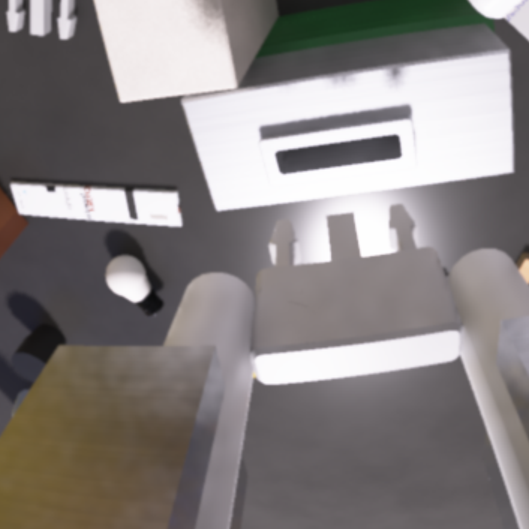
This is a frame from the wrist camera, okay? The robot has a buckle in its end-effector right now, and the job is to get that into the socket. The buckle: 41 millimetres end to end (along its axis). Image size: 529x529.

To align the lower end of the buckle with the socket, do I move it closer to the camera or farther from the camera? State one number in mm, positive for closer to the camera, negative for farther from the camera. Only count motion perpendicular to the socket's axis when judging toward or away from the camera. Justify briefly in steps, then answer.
Leading end at x=341, y=224, socket at x=338, y=154
Gap along the axis ≈ 22.0 mm
Pushed straight in, it lands at x=343, y=176
Its miss has a component of 21.1 px farther from the camera
Scale that way ≈ 3.37 px/mm
Offset = 21.1 / 3.37 = 6.3 mm
So: +6.3
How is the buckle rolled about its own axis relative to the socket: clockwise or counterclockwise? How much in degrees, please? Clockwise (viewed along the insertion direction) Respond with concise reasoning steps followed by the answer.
Across its leading end, its midline runs from x=279, y=232 to x=403, y=215
Matched to the socket, that would run from x=279, y=234 to x=403, y=212
So it's rolled about 3° clockwise
So: 3° clockwise
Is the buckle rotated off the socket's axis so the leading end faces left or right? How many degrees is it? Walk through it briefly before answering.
Leading end at x=341, y=224
30 mm back along its center line: x=353, y=315
If it were straight, that would be at x=336, y=317
The difference has a component of 16.3 px right
At about 5.48 px/mm, that's 16.3 / 5.48 = 3.0 mm
Its back end leans asin(3.0 / 30) = 6° that way, so its leading end points left
So: 6° left
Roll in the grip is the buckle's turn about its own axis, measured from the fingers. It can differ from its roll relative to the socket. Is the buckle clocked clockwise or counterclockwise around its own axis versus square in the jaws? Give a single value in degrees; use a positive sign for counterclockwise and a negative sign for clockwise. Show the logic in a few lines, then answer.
Across its leading end, its midline runs from x=279, y=232 to x=403, y=215
Square in the fingers, that would run from x=278, y=230 to x=403, y=217
So it's rolled about 3° counterclockwise
So: +3
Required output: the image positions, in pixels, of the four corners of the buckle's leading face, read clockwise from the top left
x=276, y=220, x=403, y=203, x=404, y=227, x=281, y=243
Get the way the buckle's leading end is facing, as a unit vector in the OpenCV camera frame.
[0.00, -0.47, 0.88]
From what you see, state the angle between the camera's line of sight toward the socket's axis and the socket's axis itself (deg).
27
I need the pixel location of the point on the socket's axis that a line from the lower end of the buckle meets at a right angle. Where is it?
x=335, y=200
